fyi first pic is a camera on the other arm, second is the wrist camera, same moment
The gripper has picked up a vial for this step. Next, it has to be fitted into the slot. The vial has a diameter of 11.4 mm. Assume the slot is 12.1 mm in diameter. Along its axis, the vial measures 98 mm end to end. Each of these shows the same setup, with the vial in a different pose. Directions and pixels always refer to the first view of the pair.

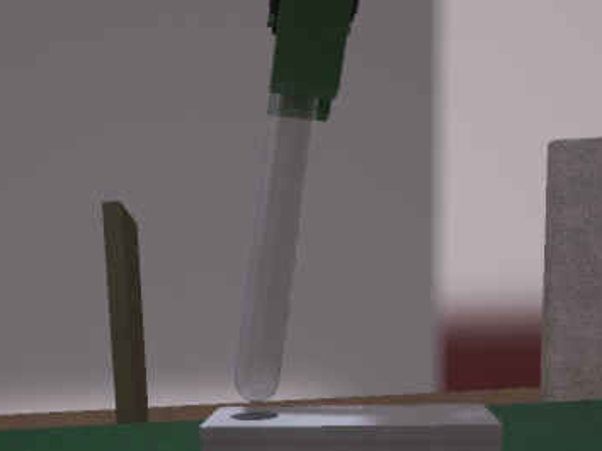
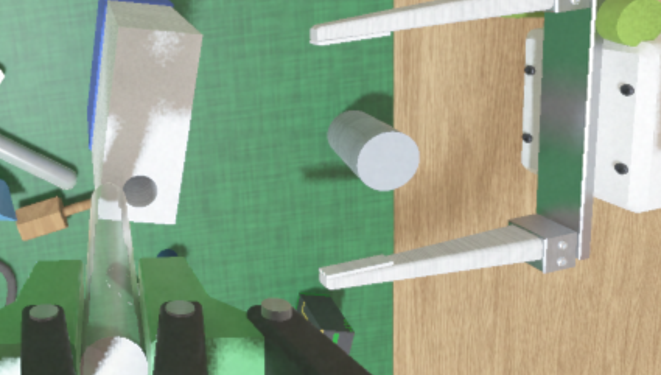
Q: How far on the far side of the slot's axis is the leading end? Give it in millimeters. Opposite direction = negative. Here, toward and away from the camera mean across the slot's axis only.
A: 10.7

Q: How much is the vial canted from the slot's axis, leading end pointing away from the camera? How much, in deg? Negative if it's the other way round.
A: -2

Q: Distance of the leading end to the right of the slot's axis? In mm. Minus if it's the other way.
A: -0.1

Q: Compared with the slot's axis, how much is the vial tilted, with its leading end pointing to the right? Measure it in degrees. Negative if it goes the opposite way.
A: -10

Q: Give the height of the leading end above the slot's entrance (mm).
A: 1.9 mm

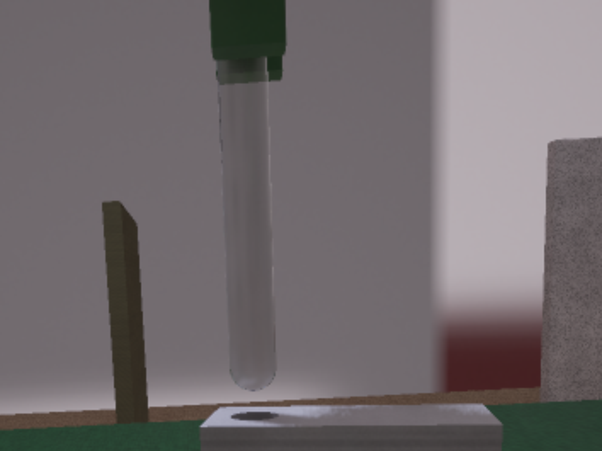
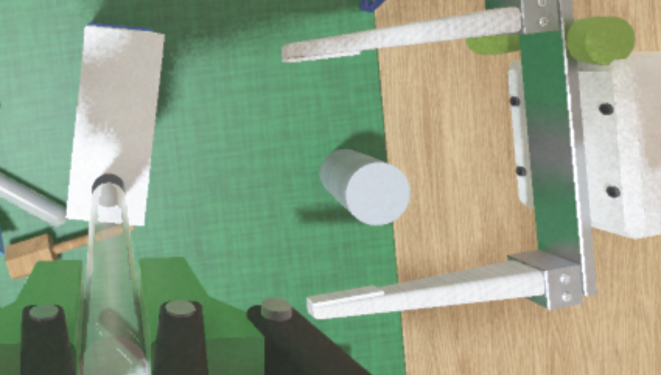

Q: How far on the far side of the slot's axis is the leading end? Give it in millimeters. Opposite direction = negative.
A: 0.0

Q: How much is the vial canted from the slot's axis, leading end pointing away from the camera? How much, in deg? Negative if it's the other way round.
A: 0

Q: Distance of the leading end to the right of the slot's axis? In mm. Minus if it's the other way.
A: 0.0

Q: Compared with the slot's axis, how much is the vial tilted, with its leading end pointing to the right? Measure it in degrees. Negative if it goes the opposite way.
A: 0

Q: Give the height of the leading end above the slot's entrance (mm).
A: 6.4 mm

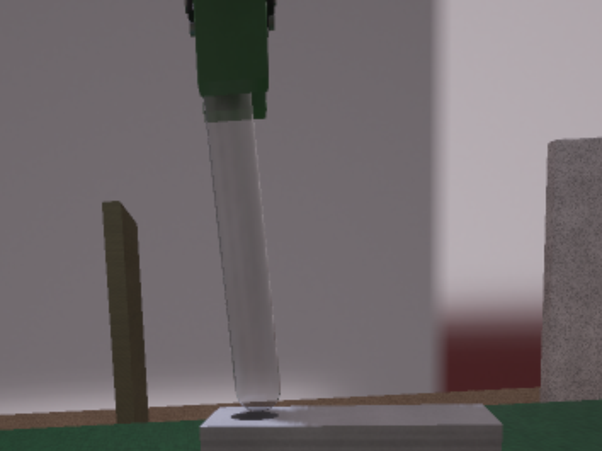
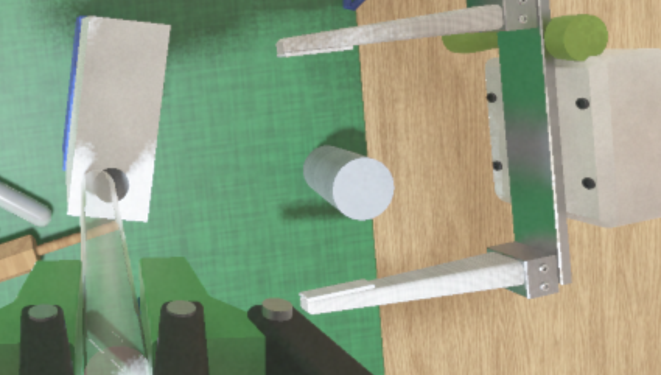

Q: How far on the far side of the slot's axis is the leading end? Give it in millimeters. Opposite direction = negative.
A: 5.0

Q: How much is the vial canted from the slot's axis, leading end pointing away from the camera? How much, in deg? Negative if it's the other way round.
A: -2

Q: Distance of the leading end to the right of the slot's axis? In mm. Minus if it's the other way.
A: 1.5

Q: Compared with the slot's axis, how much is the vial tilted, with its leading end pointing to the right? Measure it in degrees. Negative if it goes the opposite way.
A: 4

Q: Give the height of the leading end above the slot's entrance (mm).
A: 0.2 mm

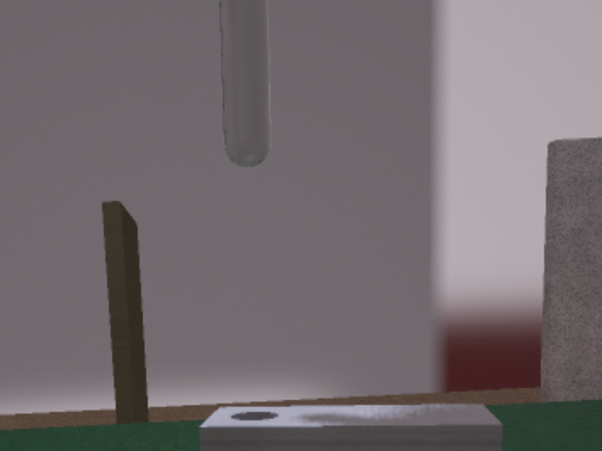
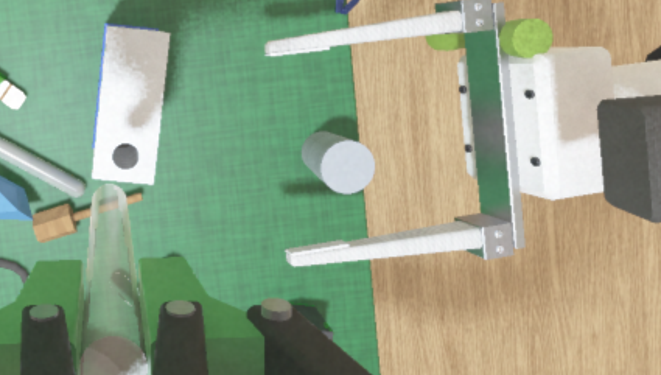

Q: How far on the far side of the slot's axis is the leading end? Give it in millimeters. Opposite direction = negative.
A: 7.8

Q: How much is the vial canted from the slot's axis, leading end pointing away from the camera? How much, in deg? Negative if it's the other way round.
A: 0

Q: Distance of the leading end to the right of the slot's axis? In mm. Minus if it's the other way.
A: 0.6

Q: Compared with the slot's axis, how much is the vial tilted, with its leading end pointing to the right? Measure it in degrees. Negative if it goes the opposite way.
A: 0

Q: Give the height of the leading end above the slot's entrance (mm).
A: 60.3 mm
